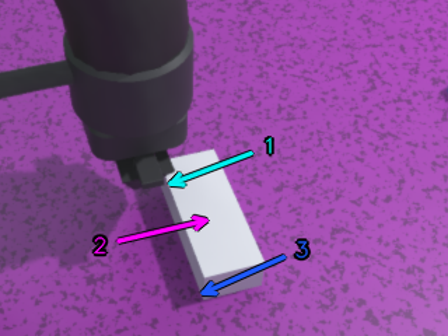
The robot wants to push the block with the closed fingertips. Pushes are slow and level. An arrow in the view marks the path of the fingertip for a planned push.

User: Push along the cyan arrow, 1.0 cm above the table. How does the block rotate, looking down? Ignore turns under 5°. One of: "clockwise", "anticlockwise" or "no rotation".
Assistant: anticlockwise
